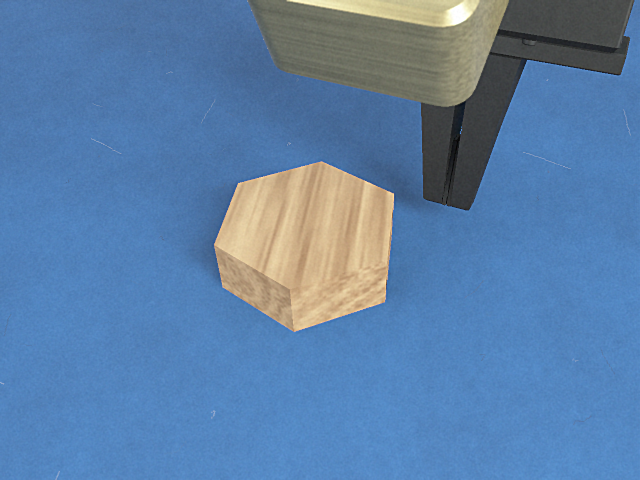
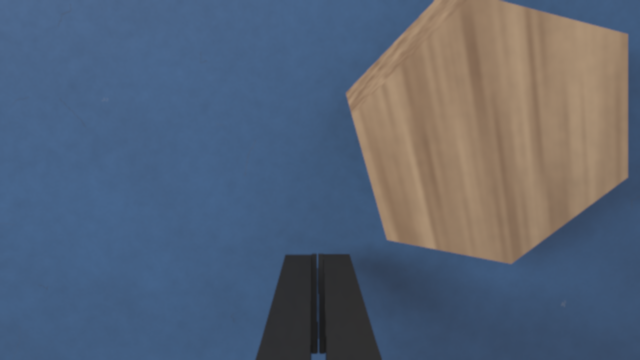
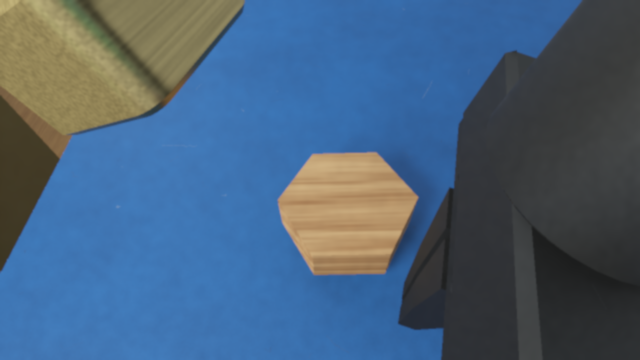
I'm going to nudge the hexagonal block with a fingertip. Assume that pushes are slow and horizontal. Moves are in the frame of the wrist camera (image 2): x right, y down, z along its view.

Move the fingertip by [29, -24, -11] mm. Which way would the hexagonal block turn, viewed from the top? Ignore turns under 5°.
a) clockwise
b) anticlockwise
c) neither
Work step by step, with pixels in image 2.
The push goes from [317, 260] to [430, 174].
In image 2, it goes mostly right.
The center of mass is at [478, 132]. Projected to the push's height, it's at [484, 137].
The push's line passes through the center of mass.
Pushing right, through the center of mass, slides it with almost no turn.
Answer: c

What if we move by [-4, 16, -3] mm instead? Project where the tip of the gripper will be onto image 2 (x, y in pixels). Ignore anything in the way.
[302, 320]

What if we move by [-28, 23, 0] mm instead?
[217, 344]

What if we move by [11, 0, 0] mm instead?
[356, 260]

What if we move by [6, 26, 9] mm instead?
[338, 343]

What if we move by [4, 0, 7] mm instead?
[332, 256]
